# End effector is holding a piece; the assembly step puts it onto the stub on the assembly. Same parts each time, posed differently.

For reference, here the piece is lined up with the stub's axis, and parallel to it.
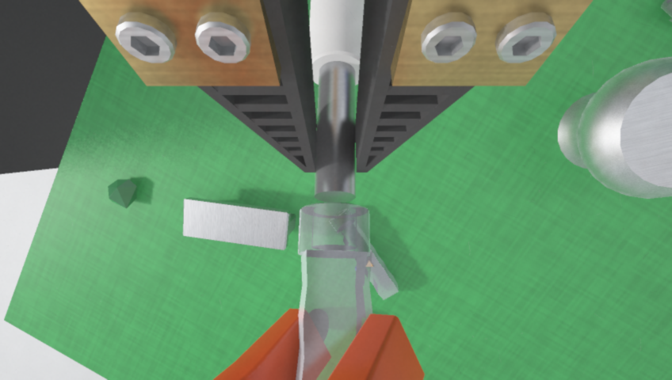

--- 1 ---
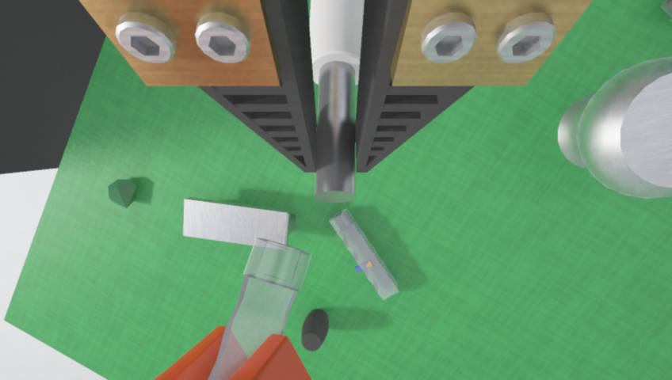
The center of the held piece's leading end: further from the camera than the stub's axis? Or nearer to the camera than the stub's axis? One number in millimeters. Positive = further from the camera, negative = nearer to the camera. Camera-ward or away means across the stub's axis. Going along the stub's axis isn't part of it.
22
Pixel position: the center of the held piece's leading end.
[284, 246]
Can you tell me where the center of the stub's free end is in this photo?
[335, 197]
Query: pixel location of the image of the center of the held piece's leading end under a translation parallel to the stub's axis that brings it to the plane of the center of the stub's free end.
[286, 213]

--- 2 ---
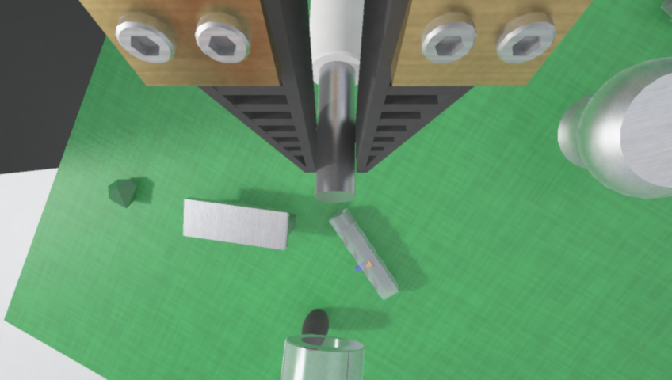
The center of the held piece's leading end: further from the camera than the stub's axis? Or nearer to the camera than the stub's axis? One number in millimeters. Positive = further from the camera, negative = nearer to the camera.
-2
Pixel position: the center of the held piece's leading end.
[325, 341]
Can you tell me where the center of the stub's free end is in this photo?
[335, 197]
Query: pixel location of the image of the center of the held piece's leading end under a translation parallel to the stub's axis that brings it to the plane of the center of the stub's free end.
[328, 195]

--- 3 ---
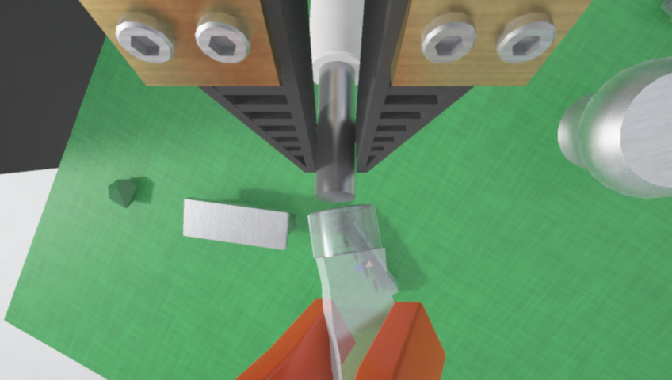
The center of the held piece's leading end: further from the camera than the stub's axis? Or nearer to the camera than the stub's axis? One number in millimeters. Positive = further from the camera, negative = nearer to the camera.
2
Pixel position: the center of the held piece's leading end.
[341, 210]
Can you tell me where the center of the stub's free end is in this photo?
[335, 197]
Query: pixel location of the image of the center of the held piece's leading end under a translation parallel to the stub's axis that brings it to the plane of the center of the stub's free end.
[341, 199]

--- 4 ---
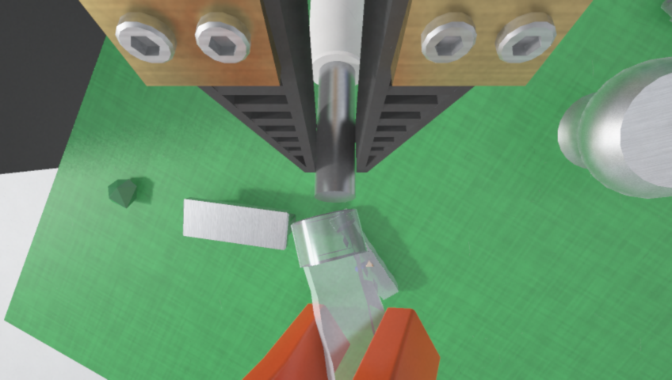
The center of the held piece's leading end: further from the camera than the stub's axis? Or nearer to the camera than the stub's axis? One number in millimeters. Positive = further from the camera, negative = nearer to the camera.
3
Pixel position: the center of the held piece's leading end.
[323, 217]
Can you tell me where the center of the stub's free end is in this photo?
[335, 197]
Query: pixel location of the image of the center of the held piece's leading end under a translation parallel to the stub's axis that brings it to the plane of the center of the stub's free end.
[324, 199]

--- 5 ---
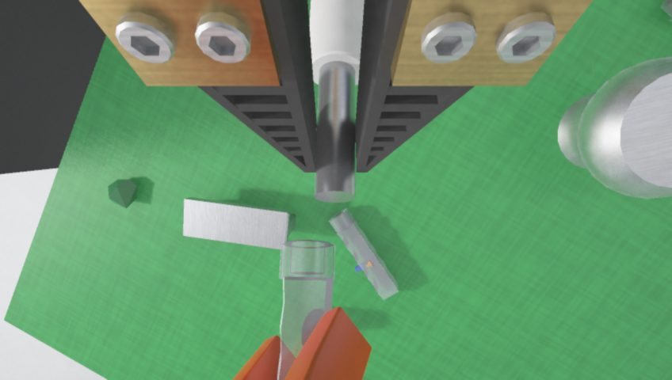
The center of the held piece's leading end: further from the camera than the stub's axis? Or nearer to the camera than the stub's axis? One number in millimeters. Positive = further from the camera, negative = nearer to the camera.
30
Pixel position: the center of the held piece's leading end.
[308, 244]
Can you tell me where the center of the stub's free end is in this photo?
[335, 197]
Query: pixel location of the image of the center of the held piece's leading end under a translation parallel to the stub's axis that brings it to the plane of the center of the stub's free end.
[309, 219]

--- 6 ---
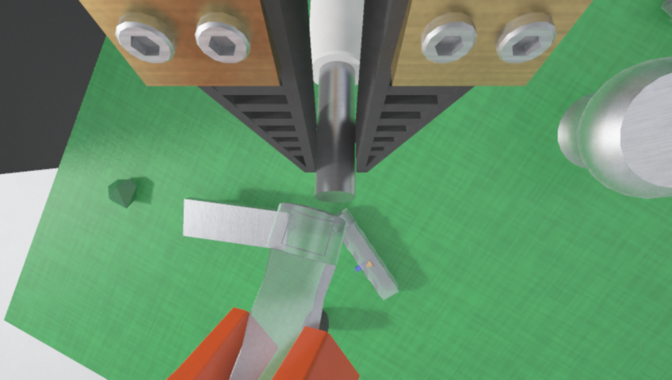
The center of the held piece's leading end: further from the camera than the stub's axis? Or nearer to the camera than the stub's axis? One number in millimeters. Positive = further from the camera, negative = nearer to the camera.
-1
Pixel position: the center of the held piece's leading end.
[313, 213]
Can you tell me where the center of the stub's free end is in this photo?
[335, 197]
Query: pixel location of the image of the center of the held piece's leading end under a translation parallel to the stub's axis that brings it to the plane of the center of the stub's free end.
[314, 195]

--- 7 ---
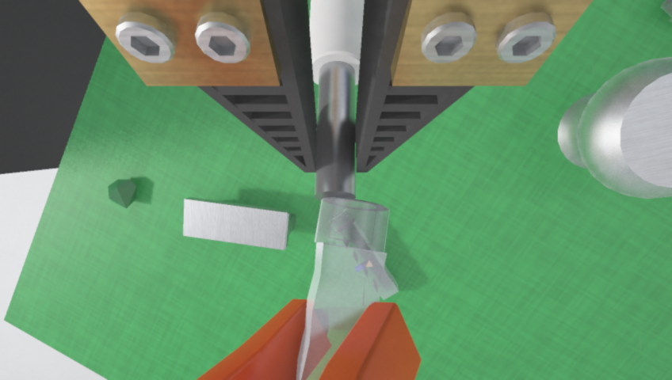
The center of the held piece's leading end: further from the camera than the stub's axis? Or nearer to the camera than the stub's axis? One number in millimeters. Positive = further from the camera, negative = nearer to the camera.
0
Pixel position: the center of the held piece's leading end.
[355, 204]
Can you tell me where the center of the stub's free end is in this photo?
[335, 197]
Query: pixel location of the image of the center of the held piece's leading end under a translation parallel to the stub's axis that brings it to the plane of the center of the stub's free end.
[355, 197]
